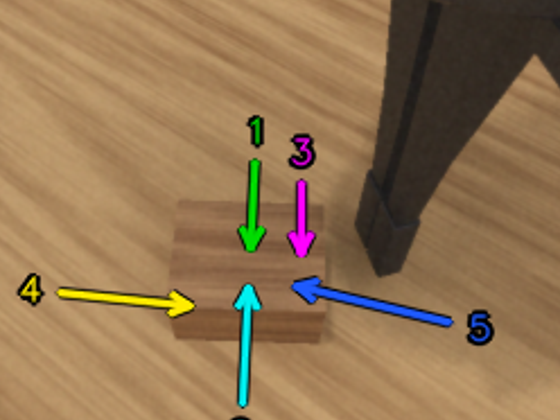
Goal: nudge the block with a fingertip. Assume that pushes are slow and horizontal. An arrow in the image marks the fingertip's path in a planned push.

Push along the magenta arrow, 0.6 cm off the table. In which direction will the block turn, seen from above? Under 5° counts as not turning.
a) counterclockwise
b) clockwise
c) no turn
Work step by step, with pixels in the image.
The push goes from (301, 183) to (301, 252).
In the image, it goes mostly down.
The center of mass is at (248, 272). Projected to the push's height, it's at (249, 280).
The push's line passes right of the center of mass.
Pushing down, right of the center of mass, turns it clockwise.
Answer: b
